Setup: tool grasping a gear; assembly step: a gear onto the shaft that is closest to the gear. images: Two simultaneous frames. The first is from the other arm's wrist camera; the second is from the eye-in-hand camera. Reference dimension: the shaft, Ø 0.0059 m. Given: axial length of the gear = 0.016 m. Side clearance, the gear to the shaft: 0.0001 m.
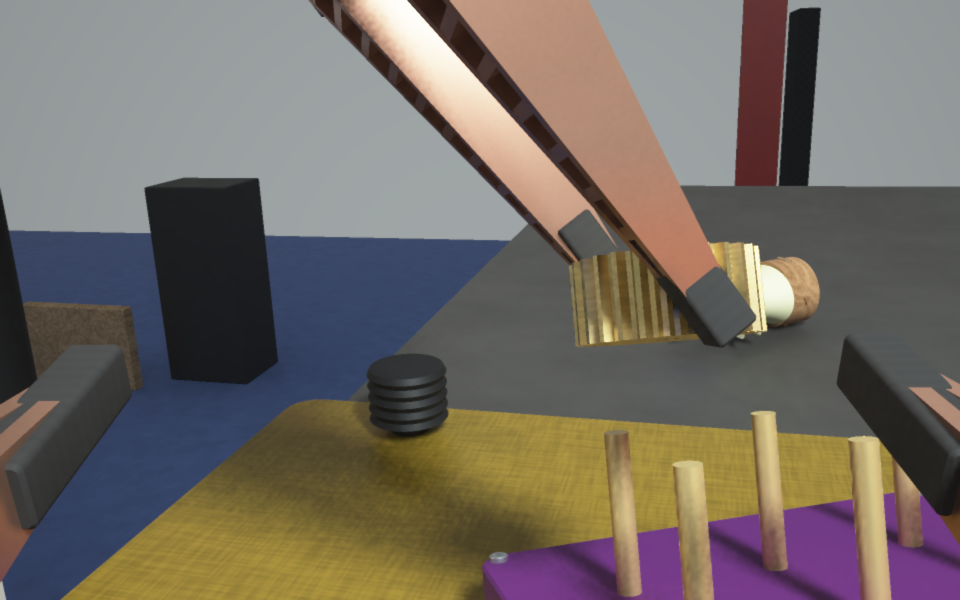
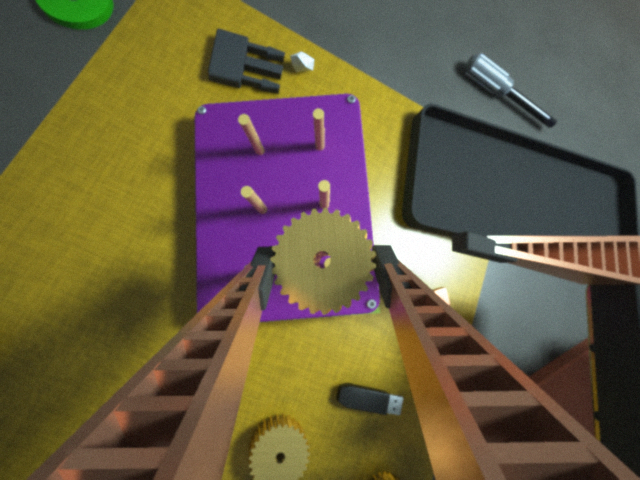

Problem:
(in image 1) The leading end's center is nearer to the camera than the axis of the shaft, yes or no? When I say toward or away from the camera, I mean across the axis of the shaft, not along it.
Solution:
no
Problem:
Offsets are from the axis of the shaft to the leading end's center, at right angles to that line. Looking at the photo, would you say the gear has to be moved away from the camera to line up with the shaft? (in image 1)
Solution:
No
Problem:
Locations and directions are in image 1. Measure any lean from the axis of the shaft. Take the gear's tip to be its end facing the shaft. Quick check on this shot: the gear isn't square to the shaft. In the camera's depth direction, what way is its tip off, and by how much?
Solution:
Toward the camera, 6.9°
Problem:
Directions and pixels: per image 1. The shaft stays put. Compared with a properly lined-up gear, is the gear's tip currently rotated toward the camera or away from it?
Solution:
The tip is rotated 6.9° toward the camera.
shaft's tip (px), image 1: (687, 464)
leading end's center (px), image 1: (669, 339)
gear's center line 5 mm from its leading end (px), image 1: (667, 314)
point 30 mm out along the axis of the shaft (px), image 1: (675, 314)
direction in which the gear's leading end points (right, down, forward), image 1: [0.07, 0.99, -0.09]
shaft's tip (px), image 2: (330, 263)
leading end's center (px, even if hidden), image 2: (327, 263)
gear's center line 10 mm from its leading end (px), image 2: (324, 261)
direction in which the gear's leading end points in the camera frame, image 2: [0.12, 0.18, 0.98]
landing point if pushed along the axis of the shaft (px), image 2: (326, 265)
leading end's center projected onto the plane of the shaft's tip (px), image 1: (679, 462)
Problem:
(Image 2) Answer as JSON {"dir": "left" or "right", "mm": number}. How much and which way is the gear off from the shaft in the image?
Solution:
{"dir": "left", "mm": 2}
